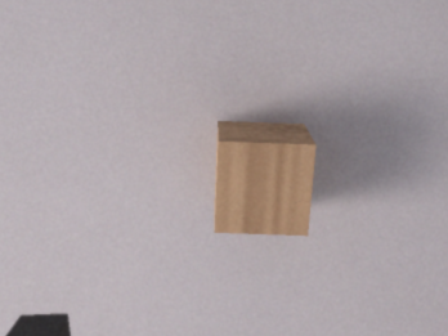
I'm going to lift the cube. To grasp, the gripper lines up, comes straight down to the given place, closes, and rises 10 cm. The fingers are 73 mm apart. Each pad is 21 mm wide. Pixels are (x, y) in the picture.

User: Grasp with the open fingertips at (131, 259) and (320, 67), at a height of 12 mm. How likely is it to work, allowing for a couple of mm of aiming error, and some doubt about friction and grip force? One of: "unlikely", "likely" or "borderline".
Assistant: borderline
